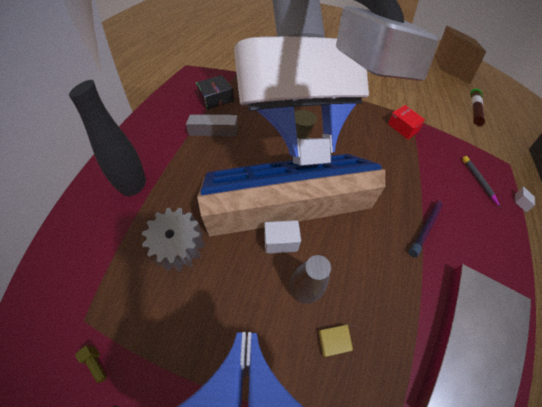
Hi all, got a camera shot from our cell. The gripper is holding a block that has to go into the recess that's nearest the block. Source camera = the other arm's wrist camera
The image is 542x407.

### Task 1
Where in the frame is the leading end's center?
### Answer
[311, 162]
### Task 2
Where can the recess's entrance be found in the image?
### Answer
[312, 166]
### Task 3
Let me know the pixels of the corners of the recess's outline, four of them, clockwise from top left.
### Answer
[293, 166], [323, 162], [331, 166], [299, 170]
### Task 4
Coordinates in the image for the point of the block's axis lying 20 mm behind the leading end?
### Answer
[310, 140]
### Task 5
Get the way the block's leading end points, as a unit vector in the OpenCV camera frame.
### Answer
[0.07, 0.96, 0.27]
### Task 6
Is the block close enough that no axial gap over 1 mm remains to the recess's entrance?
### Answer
No
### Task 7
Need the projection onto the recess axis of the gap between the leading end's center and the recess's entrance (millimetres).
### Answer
4.1 mm
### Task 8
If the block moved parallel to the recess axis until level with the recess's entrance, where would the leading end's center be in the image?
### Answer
[312, 167]
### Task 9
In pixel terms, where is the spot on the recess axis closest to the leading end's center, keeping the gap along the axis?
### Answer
[311, 162]
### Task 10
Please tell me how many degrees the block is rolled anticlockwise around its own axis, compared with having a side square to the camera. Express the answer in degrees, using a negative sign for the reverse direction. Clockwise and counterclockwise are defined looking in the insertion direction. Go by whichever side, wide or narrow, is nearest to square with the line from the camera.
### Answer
+23
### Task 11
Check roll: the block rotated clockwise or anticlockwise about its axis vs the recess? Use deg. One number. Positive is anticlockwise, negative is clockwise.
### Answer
+4
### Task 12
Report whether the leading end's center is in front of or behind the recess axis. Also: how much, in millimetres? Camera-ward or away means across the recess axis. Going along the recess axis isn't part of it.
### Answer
Can't tell exactly from this view: probably between 8.0 mm in front and 11.0 mm behind. I'd look again from closer, or from another side.
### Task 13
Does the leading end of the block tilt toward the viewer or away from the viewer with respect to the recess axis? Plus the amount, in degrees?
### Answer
Toward, 4°
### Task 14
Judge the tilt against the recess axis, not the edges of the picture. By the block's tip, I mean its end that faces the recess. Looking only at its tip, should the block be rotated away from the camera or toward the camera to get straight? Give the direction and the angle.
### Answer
Away from the camera, 4°
